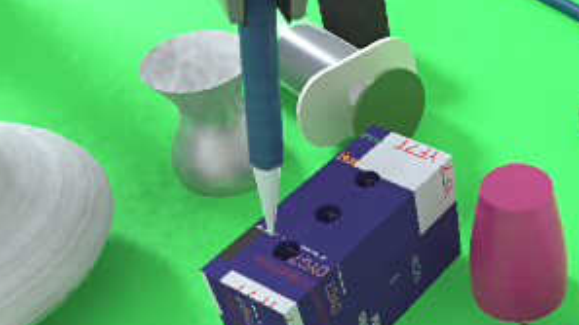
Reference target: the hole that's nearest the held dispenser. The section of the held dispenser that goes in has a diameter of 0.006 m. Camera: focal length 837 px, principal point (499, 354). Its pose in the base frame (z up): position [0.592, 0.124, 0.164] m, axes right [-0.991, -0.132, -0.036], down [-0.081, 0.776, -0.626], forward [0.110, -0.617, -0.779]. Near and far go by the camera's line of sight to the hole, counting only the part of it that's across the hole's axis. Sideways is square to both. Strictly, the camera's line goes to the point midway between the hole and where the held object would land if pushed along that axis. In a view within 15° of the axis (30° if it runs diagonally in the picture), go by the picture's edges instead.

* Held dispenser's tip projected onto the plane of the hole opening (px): (274, 243)

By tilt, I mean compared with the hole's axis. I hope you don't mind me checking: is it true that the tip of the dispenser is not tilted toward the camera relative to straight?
No
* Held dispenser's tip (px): (271, 233)

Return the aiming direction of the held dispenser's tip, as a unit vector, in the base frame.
[0.16, 0.13, -0.98]

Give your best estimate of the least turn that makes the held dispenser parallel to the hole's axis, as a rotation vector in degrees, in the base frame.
[-8, 9, 0]

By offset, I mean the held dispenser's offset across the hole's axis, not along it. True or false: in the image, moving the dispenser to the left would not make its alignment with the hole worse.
False

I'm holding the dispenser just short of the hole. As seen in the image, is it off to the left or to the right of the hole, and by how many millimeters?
To the left, 2.0 mm

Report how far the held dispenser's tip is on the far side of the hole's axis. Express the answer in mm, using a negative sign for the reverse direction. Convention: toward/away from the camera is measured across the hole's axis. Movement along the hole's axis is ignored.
3.3

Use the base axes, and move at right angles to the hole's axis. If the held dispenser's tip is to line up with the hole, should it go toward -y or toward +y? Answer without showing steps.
+y
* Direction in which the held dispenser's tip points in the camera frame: [-0.14, 0.70, 0.70]

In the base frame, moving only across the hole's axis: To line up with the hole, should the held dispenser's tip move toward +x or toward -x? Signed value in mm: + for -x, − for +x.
3.3
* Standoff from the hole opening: 3.1 mm

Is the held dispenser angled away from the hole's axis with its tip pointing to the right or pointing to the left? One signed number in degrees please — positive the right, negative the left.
-11.5
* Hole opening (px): (286, 250)
